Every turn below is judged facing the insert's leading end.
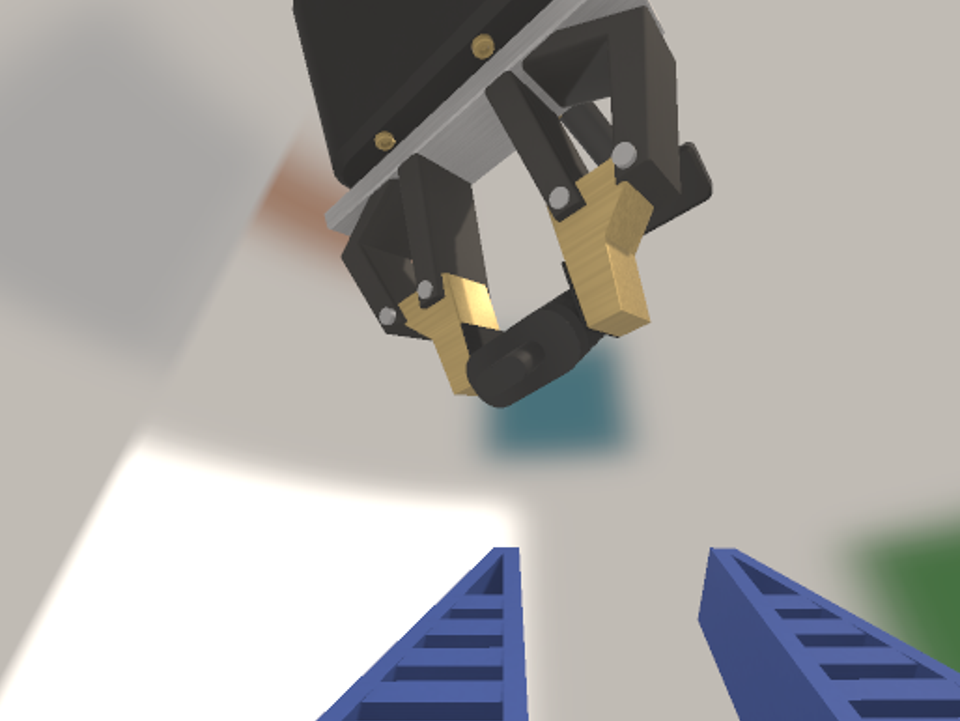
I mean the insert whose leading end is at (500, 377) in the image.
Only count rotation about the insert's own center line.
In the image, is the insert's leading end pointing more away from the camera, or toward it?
toward
